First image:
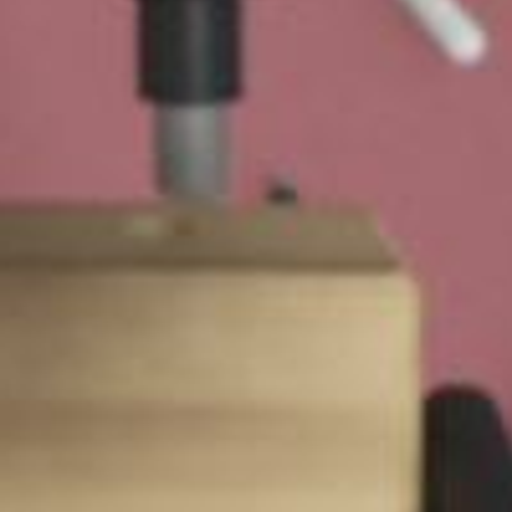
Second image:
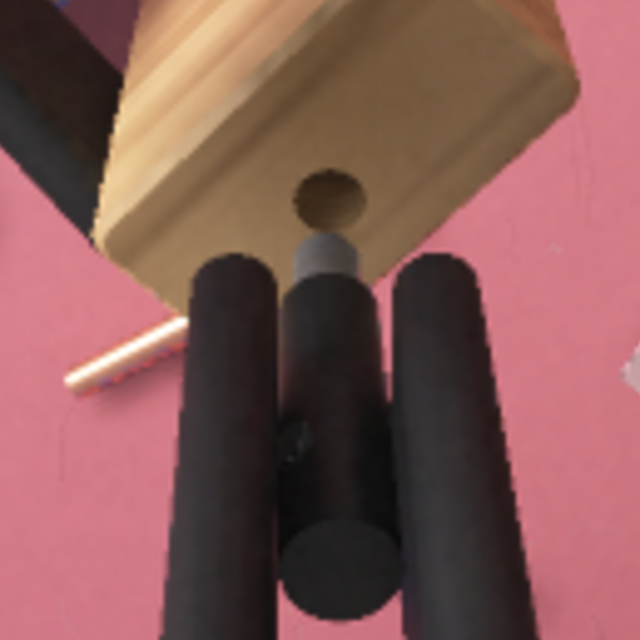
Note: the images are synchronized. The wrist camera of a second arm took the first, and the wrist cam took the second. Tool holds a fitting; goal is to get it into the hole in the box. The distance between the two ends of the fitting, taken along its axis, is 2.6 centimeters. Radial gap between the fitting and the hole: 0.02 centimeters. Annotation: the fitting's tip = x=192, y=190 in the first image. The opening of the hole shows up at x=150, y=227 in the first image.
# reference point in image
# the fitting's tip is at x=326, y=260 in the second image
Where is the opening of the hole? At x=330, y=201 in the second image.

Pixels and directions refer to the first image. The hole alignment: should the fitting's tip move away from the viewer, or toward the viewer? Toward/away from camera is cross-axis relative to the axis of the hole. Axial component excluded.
toward
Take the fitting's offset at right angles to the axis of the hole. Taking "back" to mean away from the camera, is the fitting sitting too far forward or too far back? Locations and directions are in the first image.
too far back
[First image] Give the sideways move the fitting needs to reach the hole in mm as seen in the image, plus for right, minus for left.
-2.6 mm
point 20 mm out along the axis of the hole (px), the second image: x=334, y=413
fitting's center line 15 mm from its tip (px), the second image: x=333, y=420
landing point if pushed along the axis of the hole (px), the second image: x=326, y=244
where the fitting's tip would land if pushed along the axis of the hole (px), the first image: x=192, y=218
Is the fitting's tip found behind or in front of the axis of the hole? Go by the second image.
behind
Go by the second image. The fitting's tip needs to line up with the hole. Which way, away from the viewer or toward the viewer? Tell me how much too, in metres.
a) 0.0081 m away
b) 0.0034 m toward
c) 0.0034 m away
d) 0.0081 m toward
b
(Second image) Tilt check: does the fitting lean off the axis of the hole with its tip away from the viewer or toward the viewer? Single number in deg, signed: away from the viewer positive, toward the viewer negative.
0
